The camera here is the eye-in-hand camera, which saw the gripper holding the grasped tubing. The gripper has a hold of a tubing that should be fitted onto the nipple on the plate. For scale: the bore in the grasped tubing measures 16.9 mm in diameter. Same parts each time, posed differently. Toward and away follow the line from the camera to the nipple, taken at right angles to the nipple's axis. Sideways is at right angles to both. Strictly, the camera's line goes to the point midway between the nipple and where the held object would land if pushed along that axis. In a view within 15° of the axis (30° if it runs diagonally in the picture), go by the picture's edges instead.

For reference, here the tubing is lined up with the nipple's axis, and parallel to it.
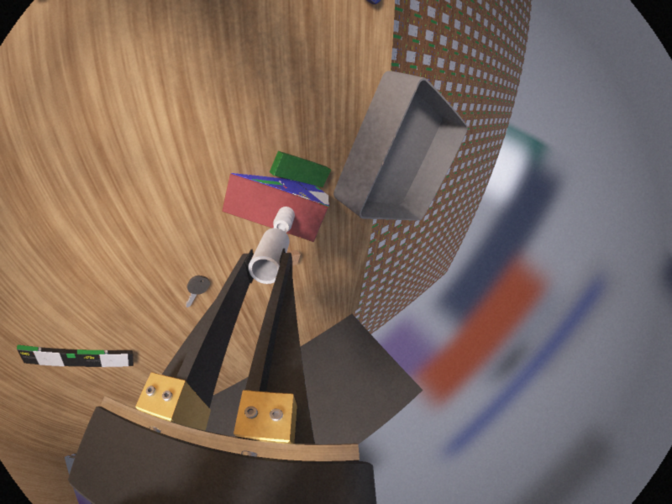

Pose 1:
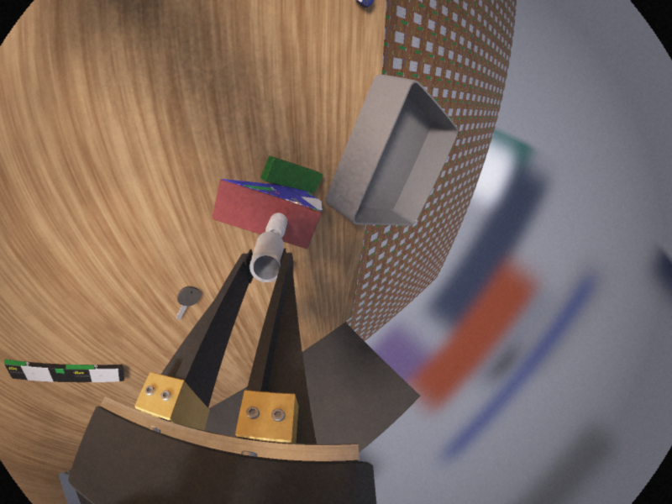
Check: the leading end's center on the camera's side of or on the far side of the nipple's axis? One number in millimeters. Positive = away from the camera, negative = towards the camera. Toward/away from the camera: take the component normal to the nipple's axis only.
3
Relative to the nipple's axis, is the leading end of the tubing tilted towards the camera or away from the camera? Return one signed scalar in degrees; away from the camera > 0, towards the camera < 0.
7
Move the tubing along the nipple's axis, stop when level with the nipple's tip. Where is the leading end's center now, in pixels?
(272, 236)

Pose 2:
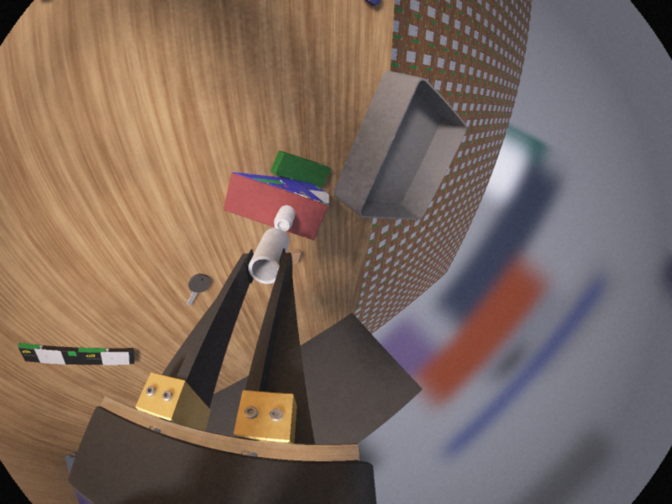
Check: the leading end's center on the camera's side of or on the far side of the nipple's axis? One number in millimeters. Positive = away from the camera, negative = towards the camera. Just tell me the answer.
0
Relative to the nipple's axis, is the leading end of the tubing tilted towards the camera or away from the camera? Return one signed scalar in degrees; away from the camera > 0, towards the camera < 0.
0
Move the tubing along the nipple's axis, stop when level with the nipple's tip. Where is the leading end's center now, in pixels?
(281, 225)

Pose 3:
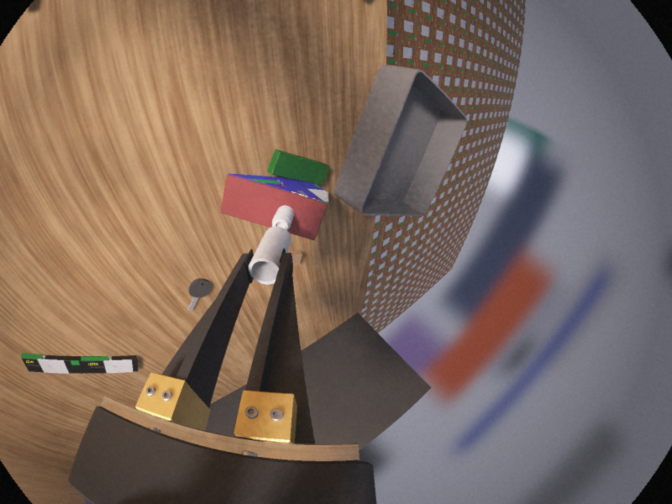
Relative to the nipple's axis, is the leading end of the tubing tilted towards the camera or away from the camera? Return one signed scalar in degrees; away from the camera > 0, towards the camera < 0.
-5
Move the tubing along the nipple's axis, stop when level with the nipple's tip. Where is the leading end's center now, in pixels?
(282, 226)
